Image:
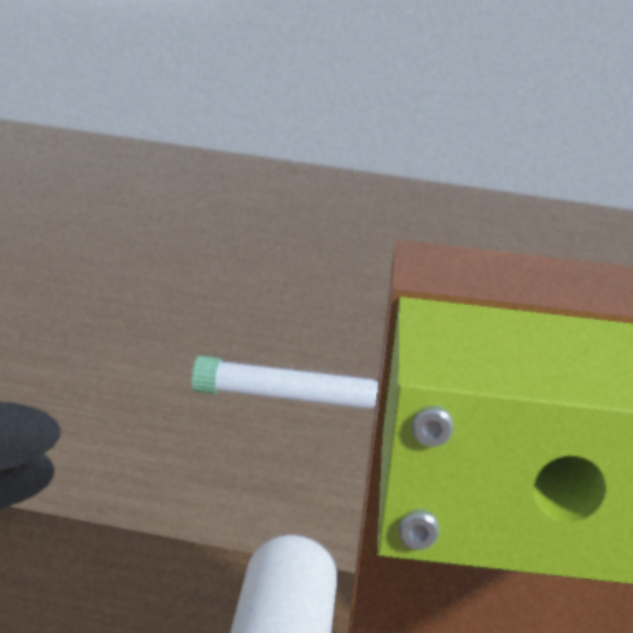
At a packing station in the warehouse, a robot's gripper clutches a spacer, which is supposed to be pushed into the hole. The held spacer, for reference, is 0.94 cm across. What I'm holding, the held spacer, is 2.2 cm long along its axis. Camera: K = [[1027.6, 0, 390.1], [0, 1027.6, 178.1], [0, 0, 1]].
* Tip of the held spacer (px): (291, 576)
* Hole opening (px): (569, 489)
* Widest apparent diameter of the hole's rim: 73 px
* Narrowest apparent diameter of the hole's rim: 66 px
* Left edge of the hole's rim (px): (533, 491)
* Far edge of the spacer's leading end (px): (296, 616)
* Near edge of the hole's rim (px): (567, 455)
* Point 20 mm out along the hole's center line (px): (594, 567)
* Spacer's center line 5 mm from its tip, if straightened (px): (286, 605)
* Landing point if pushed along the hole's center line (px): (320, 419)
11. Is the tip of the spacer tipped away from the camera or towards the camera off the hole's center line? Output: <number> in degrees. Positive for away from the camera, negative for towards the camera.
0
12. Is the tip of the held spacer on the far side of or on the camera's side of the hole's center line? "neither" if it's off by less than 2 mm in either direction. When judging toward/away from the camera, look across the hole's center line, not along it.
Camera's side
